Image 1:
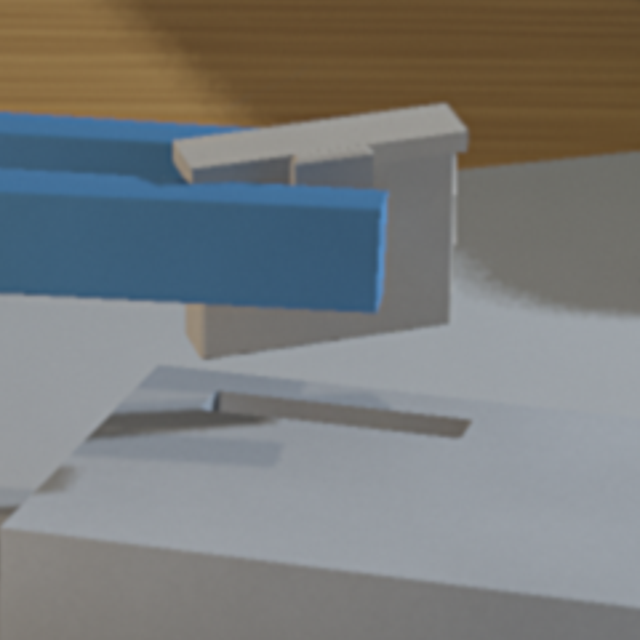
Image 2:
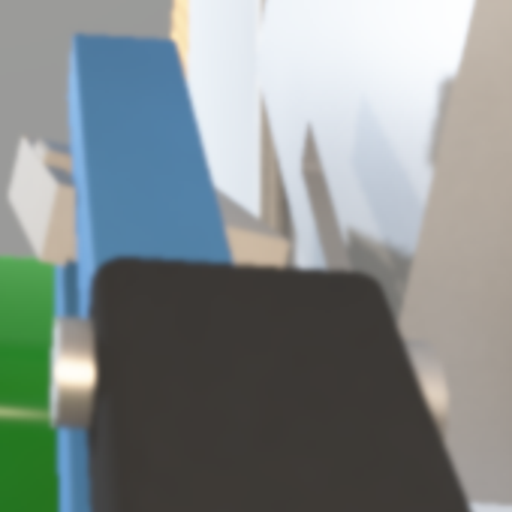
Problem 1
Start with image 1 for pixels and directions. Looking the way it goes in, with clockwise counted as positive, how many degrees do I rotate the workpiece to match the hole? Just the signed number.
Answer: +31

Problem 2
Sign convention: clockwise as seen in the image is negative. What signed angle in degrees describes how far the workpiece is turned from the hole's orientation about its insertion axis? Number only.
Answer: 31

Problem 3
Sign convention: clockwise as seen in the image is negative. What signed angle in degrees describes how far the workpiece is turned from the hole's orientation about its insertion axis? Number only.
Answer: 31

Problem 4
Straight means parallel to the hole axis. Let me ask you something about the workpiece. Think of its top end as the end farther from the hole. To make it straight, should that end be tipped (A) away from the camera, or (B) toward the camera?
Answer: A

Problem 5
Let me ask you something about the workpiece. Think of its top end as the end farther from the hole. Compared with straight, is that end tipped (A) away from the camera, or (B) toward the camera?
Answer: B

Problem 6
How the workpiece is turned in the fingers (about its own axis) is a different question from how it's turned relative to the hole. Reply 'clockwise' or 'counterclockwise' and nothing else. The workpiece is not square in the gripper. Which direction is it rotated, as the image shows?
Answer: counterclockwise

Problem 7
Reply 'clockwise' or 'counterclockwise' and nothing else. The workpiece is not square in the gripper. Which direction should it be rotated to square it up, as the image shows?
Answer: clockwise

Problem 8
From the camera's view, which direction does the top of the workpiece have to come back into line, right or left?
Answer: Right

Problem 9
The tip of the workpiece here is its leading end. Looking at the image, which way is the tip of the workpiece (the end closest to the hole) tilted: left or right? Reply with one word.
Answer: right

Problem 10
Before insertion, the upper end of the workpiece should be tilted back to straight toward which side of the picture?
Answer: Right

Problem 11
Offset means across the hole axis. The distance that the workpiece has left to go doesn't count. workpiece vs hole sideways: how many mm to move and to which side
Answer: 1.9 mm, right
